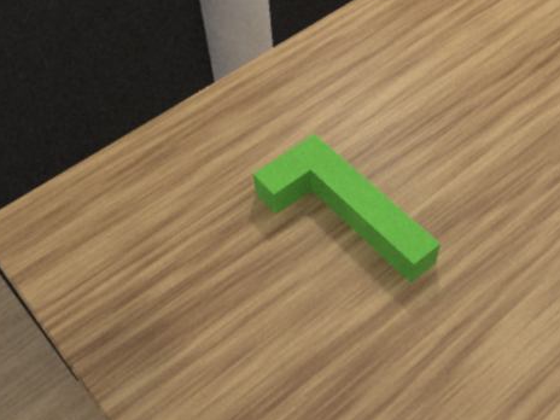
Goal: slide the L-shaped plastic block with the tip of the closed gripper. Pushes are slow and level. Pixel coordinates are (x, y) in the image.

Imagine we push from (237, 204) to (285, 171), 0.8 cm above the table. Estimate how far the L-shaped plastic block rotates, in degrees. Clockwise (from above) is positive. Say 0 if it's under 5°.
16
